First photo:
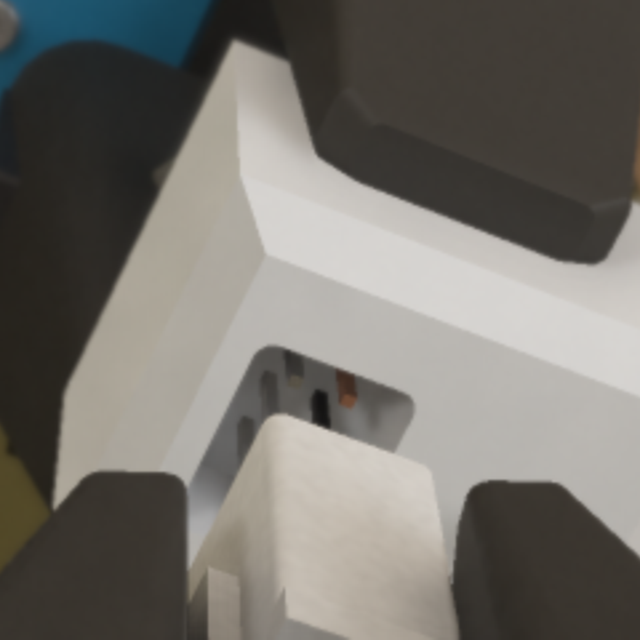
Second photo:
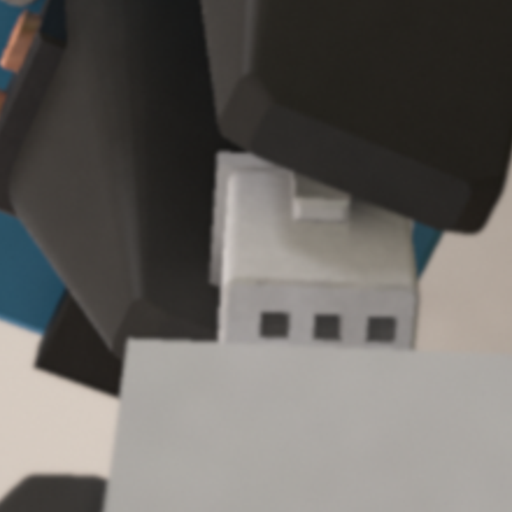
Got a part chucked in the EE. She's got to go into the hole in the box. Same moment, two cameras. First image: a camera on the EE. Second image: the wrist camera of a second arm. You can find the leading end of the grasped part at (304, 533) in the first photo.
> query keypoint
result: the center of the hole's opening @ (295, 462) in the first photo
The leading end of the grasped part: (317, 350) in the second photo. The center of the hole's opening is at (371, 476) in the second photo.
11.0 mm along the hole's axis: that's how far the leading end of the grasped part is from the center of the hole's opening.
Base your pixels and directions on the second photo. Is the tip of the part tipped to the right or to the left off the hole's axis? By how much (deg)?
0°
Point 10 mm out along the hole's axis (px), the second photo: (364, 381)
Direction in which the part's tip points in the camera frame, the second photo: [0.12, 0.33, -0.94]
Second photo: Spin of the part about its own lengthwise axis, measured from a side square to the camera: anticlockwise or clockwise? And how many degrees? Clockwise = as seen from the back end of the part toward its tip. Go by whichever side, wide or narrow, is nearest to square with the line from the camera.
6° anticlockwise
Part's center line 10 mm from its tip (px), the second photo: (314, 272)
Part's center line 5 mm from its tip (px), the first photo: (309, 596)
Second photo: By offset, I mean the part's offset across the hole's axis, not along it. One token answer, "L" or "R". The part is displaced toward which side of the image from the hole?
L
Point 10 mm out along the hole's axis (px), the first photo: (304, 574)
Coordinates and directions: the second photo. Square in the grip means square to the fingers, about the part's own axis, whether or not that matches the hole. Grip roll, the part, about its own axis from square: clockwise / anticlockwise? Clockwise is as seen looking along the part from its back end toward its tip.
Clockwise
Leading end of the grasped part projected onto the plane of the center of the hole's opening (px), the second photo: (322, 453)
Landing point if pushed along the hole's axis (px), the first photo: (294, 411)
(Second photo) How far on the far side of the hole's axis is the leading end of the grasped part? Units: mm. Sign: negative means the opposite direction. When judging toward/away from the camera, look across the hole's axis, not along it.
-1.6
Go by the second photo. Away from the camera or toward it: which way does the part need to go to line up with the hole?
away
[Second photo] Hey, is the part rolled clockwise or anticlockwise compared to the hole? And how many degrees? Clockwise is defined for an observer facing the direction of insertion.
0°
